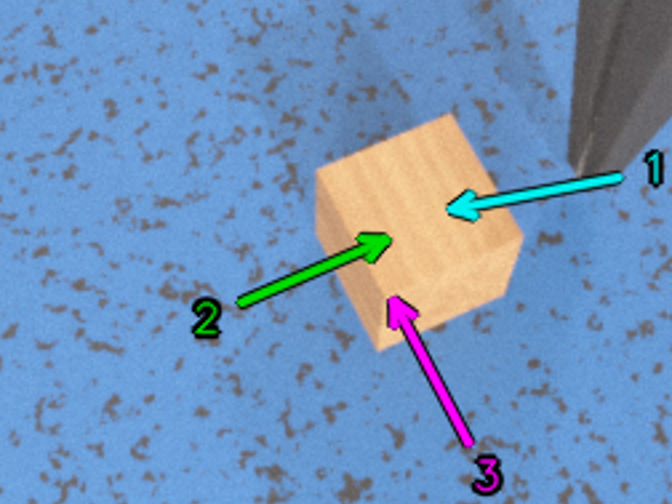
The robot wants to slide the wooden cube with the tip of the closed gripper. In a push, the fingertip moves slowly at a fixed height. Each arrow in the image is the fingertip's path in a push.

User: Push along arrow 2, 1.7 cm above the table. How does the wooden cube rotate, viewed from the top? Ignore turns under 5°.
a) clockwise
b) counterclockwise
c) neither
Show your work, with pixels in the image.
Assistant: The push goes from (241, 302) to (385, 240).
In the image, it goes mostly right.
The center of mass is at (413, 234). Projected to the push's height, it's at (414, 229).
The push's line passes through the center of mass.
Pushing right, through the center of mass, slides it with almost no turn.
Answer: c
